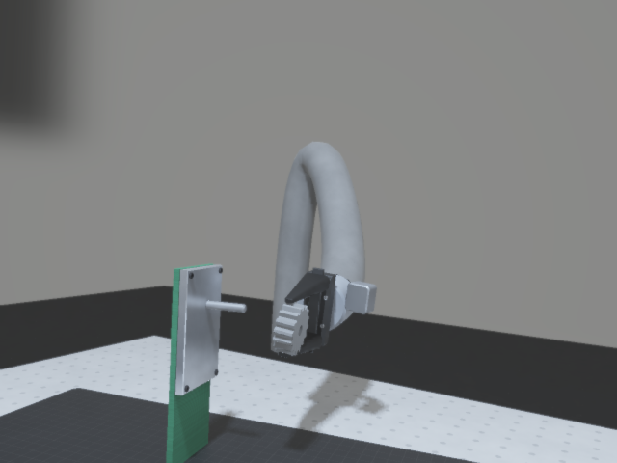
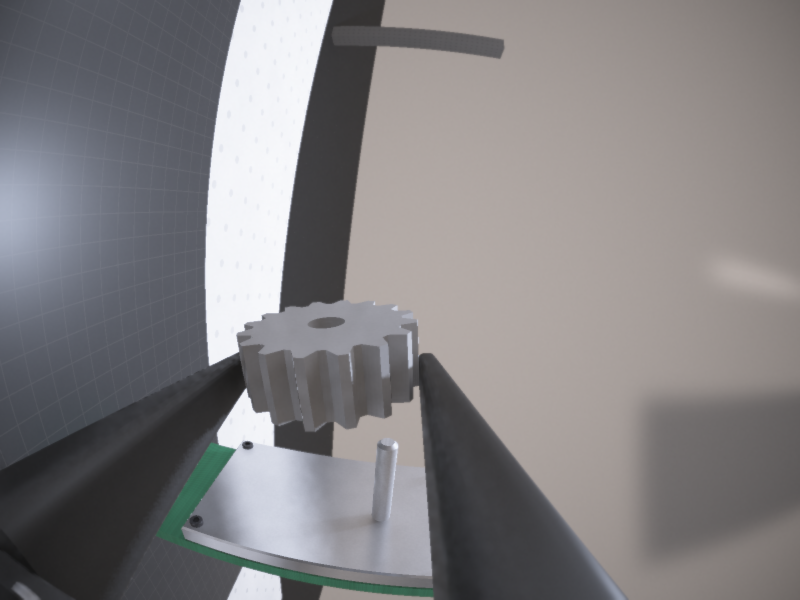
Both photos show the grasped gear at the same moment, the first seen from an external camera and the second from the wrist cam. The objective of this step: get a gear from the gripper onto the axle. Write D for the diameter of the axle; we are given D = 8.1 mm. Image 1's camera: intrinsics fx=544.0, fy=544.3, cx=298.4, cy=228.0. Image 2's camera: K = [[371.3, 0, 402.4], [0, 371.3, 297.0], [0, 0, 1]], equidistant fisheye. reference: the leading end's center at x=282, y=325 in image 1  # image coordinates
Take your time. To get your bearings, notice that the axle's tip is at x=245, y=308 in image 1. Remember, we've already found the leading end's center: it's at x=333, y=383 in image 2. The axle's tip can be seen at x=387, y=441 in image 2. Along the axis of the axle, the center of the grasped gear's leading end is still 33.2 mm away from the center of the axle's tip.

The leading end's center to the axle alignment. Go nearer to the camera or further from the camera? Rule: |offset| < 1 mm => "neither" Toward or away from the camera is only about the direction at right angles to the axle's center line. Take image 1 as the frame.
nearer
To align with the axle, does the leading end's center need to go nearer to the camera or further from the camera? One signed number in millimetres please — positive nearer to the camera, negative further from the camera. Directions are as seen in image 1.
23.3
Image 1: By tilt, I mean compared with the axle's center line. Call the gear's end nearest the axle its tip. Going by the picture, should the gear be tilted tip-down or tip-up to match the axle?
tip-down
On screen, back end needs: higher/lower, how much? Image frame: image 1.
Higher, 7°
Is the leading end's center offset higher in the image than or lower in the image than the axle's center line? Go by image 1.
lower
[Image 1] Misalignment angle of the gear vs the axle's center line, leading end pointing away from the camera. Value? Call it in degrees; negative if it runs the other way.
-2
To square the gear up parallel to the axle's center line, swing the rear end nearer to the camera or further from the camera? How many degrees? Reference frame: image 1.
nearer, 2°
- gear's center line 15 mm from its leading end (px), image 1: x=296, y=329
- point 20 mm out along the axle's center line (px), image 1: x=263, y=310
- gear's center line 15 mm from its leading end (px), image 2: x=327, y=336
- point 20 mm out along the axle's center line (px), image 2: x=392, y=397
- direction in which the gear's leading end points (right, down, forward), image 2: [0.04, 0.97, 0.24]
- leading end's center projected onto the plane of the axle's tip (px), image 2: x=332, y=468
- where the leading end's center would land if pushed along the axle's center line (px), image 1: x=252, y=322
